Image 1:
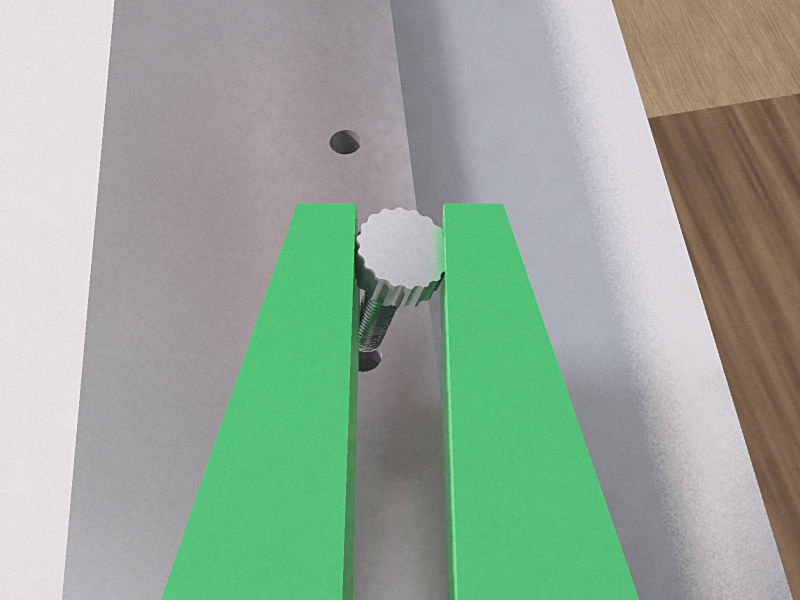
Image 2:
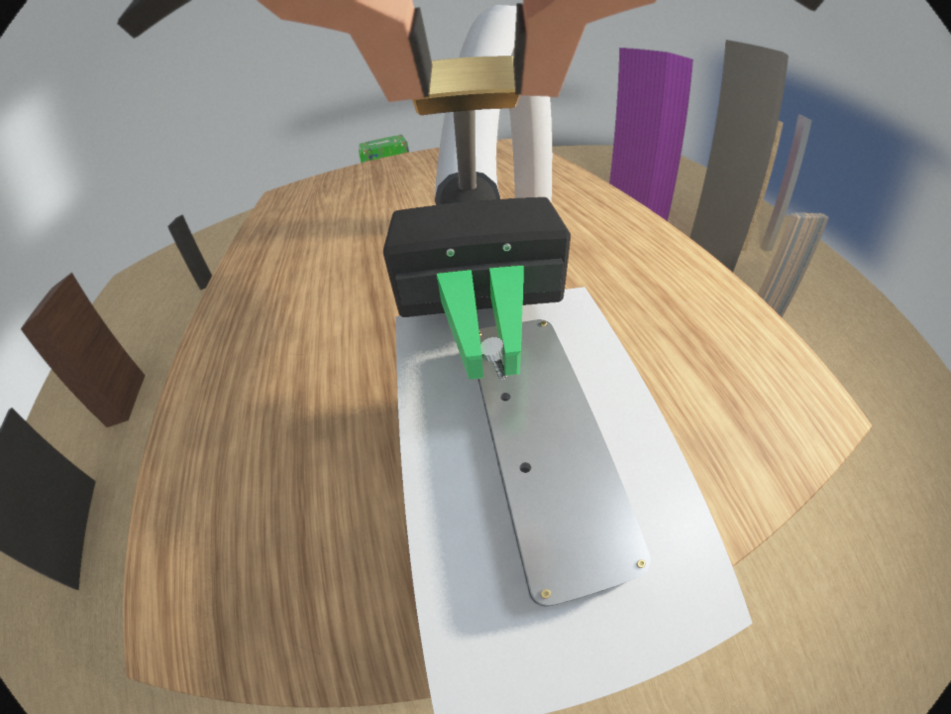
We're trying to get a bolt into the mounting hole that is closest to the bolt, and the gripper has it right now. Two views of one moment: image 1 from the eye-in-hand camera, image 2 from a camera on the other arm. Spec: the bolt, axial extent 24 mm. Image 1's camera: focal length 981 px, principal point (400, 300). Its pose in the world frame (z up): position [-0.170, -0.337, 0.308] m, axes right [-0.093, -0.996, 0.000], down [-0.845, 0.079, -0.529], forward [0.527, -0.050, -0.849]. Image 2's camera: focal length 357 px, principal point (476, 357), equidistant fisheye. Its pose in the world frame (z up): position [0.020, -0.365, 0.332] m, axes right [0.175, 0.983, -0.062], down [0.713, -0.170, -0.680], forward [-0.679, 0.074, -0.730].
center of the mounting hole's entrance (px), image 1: (363, 355)
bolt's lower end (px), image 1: (364, 337)
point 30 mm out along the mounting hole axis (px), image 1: (356, 245)
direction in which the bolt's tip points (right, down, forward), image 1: [-0.23, 0.50, 0.83]
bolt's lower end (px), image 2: (503, 376)
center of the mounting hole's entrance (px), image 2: (505, 396)
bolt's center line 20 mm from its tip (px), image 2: (493, 351)
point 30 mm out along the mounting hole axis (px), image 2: (505, 360)
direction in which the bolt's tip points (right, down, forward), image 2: [0.29, 0.65, 0.70]
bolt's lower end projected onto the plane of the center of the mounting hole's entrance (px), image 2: (503, 391)
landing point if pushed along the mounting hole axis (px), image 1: (367, 379)
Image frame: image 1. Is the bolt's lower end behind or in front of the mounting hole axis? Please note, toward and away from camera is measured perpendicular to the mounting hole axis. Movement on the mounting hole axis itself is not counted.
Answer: in front
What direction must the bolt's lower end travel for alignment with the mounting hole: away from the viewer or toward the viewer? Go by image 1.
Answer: away
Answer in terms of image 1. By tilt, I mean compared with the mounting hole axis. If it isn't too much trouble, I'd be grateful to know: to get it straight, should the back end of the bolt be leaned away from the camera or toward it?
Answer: Away
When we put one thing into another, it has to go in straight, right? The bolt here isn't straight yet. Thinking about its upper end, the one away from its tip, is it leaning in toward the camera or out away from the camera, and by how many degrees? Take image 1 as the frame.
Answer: In toward the camera, 2 degrees.
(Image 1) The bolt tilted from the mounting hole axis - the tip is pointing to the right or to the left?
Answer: left
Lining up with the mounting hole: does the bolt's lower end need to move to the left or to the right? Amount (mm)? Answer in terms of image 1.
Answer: left, 0.4 mm
